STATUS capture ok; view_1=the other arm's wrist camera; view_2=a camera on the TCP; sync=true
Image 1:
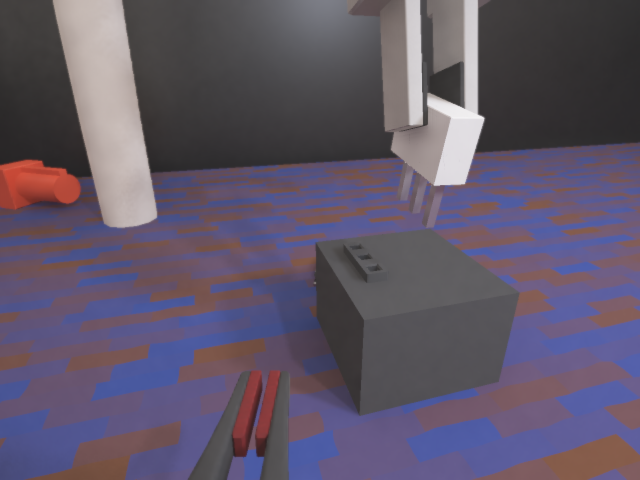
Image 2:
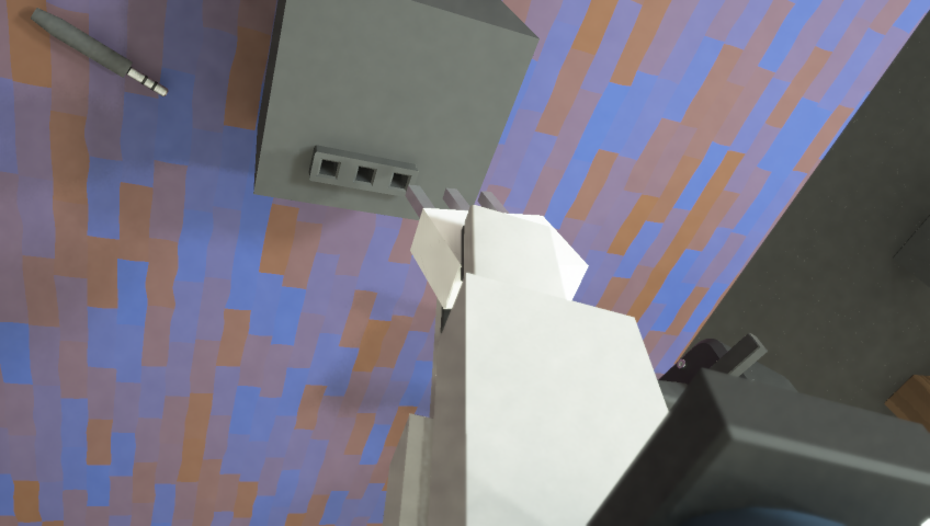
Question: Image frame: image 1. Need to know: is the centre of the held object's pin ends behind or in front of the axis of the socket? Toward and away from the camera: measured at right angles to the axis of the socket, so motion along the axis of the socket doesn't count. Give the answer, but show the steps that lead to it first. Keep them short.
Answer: Image 1: tip at (413, 211), socket at (364, 256)
Image 2: tip at (449, 193), socket at (365, 175)
Let g be the gap along the axis, d the offset away from image 1's camera, and s the offset to the right in image 1
s ≈ 21.1 mm
In image 1 it looks 20.5 mm out along the axis: 0.89 g + 0.45 d - 0.03 s = 20.5
In image 2 it looks 9.8 mm out along the axis: 0.5 g - 0.67 d - 0.55 s = 9.8
Solving: g = 29.0 mm, d = -10.3 mm
=> In front

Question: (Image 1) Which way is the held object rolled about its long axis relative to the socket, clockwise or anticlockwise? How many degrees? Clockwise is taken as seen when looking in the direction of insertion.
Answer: Anticlockwise, 1°

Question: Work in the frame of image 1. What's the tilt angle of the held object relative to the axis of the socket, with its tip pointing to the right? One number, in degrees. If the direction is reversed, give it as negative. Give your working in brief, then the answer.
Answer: Tip at (413, 211)
30 mm back along its center line: (429, 143)
If it were straight, that would be at (420, 140)
The difference has a component of 8.5 px to the right
At about 2.59 px/mm, that's 8.5 / 2.59 = 3.3 mm
Its back end leans asin(3.3 / 30) = 6° that way, so its tip points to the left
=> -6

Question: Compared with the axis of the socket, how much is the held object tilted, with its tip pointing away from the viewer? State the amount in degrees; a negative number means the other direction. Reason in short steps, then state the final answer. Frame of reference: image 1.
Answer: If it were straight, the held object would be seen about 71° from end-on
It's seen about 64° from end-on
Its back end leans 71 - 64 = 7° toward the viewer, so its tip points away from the viewer
=> +7
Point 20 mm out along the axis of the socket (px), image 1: (366, 218)
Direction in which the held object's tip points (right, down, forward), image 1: [-0.09, 0.85, 0.52]
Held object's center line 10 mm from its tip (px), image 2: (462, 211)
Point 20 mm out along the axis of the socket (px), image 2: (372, 208)
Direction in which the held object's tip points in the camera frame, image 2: [-0.39, -0.58, 0.71]
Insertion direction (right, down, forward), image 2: [-0.23, -0.60, 0.76]
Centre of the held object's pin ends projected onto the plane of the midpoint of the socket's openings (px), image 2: (431, 148)
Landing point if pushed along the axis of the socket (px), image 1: (408, 270)

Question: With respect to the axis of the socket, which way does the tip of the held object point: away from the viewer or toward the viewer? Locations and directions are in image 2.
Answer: Toward
